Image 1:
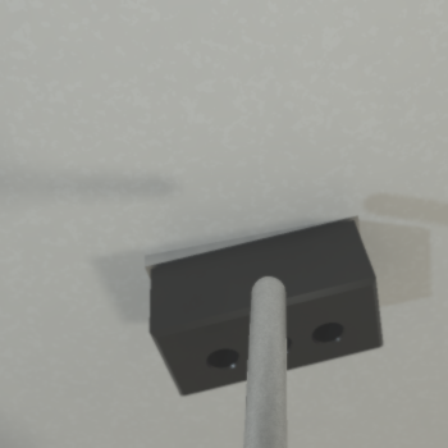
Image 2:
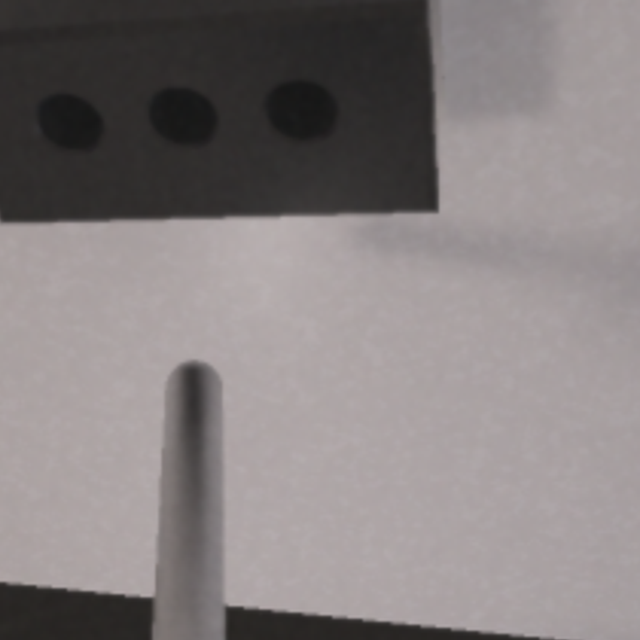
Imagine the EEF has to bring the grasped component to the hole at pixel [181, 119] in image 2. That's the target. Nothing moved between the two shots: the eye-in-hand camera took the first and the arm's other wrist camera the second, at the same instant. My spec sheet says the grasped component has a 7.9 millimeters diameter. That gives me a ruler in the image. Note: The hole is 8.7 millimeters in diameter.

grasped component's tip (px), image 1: (269, 281)
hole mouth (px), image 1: (276, 346)
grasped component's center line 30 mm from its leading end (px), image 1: (266, 400)
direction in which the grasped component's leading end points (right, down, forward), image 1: [0.00, -0.57, 0.82]
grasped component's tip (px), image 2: (194, 367)
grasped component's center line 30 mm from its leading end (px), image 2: (190, 568)
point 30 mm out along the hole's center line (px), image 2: (125, 283)
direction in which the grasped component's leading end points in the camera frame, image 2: [0.00, -0.57, 0.82]
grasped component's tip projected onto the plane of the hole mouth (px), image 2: (204, 325)
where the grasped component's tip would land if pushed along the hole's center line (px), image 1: (264, 255)

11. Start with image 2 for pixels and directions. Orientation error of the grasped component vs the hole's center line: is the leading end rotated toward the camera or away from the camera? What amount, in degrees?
away, 2°

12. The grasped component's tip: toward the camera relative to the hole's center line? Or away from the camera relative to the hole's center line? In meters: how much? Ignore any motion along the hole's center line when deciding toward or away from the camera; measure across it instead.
away, 0.0350 m

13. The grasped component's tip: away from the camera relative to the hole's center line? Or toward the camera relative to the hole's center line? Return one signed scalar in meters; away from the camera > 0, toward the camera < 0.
0.0350

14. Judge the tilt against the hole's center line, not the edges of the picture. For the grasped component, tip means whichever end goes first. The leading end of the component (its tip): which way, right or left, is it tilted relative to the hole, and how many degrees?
Left, 9°

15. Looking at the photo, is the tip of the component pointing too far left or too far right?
It's pointing too far left.
